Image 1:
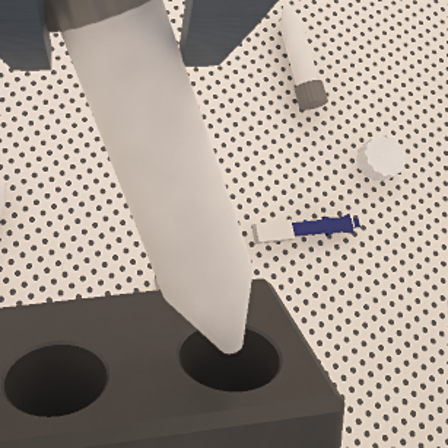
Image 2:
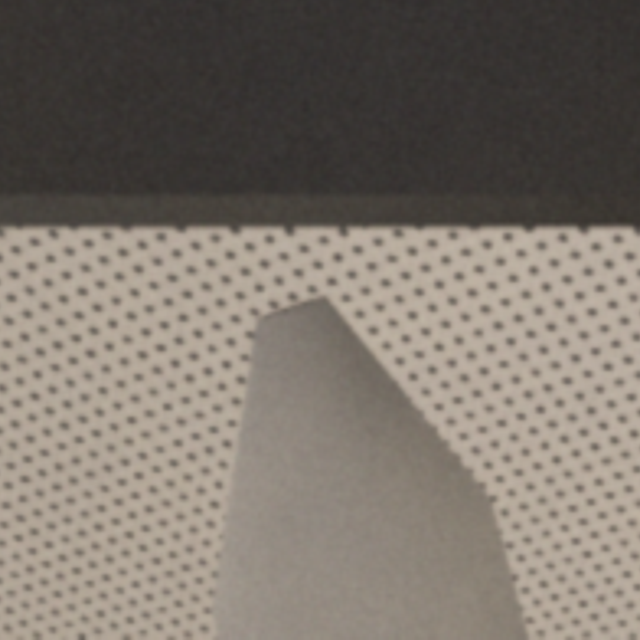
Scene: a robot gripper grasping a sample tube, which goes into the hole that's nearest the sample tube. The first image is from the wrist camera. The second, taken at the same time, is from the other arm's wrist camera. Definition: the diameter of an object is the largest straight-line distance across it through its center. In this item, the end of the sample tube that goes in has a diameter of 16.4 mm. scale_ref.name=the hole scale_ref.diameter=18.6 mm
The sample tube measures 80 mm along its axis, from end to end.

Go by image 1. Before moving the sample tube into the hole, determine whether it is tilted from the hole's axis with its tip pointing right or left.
Right
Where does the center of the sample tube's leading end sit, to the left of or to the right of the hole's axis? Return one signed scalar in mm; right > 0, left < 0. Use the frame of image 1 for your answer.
0
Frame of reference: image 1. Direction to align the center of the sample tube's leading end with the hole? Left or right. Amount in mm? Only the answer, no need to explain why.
0 mm
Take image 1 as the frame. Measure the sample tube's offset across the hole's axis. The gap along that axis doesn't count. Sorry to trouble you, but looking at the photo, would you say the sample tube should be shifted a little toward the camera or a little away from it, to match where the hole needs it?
away
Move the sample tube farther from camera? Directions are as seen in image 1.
Yes
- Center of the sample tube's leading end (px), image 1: (231, 345)
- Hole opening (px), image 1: (229, 354)
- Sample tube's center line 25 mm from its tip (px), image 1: (188, 228)
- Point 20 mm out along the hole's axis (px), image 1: (231, 261)
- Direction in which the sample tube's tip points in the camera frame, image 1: [0.33, 0.90, 0.28]
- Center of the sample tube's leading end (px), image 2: (291, 307)
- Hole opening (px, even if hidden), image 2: (305, 218)
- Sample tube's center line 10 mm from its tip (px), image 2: (334, 472)
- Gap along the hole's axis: 5 mm
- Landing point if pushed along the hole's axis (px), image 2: (297, 221)
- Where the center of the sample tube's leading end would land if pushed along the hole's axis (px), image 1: (230, 368)
